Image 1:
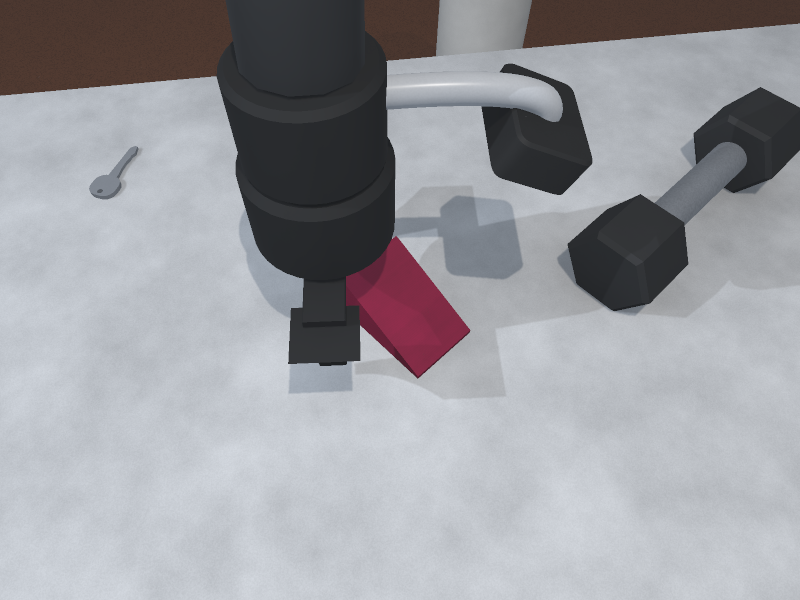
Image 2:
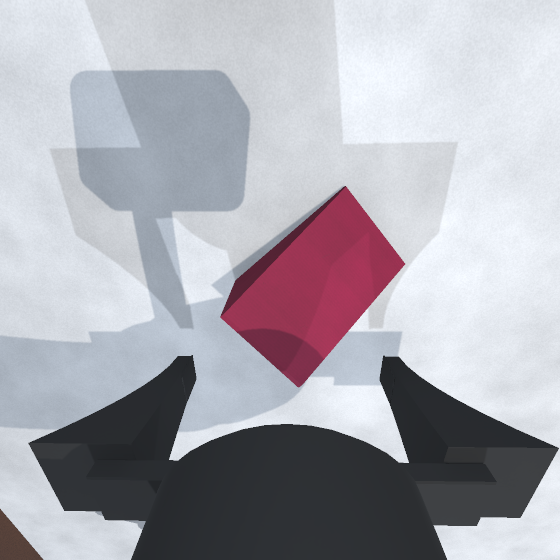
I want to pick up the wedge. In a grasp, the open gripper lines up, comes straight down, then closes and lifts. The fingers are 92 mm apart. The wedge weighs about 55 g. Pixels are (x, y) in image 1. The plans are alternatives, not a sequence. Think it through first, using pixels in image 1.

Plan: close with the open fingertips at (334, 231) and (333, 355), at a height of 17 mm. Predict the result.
Way in: clear.
The fingers overlap it by 19 mm from their tips.
They meet a corner or a slope.
That's too steep for friction to hold.
Answer: It slips out as the fingers close.

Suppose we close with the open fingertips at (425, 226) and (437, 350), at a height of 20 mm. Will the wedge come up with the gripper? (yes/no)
Way in: clear.
The fingers overlap it by 6 mm from their tips.
They meet a corner or a slope.
That's too steep for friction to hold.
Answer: no

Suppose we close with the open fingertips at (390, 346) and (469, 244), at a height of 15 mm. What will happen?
Way in: clear.
The fingers overlap it by 7 mm from their tips.
Width at the pads: 45 mm
Once gripped, the pads press on it head-on.
Weight: about 55 g
Center of mass: (395, 301), 14 mm horizontally from the middle of where it's gripped
The pads can hold that.
Answer: It's held firmly, and lifts cleanly.
